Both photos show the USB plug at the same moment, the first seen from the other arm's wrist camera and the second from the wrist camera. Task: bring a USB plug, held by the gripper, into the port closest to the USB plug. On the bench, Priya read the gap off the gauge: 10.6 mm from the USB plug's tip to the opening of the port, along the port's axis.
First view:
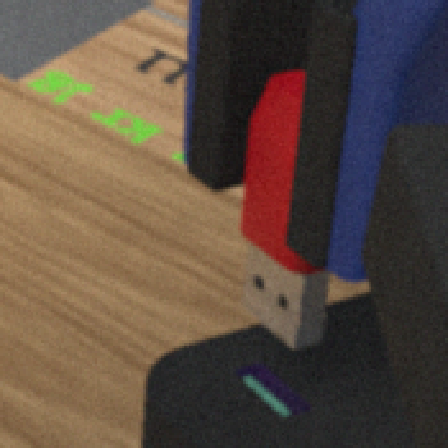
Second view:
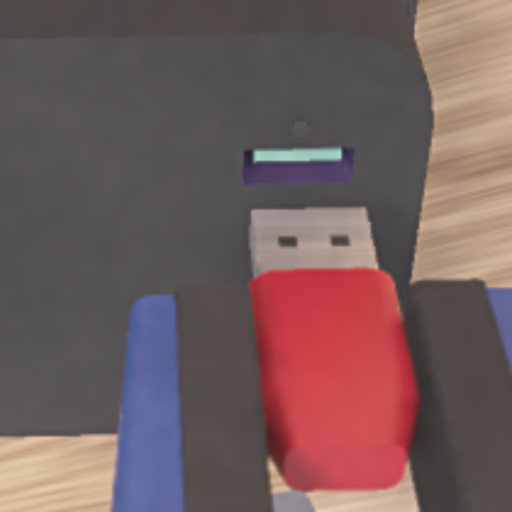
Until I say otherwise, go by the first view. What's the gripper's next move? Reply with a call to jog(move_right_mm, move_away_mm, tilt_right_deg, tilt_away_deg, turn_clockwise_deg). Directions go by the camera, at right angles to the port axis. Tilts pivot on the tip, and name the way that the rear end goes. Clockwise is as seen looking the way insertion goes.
jog(0.0, 0.0, 0, 0, 0)
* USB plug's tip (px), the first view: [280, 324]
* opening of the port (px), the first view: [272, 389]
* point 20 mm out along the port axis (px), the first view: [287, 264]
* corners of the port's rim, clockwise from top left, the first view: [232, 370], [260, 362], [314, 408], [285, 418]
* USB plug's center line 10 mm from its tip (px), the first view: [288, 260]
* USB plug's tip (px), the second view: [307, 224]
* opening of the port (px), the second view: [298, 166]
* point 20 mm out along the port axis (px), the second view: [316, 281]
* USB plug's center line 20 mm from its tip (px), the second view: [327, 353]
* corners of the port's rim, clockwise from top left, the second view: [243, 149], [354, 147], [351, 182], [242, 185]
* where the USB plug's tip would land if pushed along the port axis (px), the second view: [298, 166]
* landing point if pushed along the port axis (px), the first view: [272, 389]

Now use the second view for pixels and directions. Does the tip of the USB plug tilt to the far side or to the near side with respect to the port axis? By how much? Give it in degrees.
0°
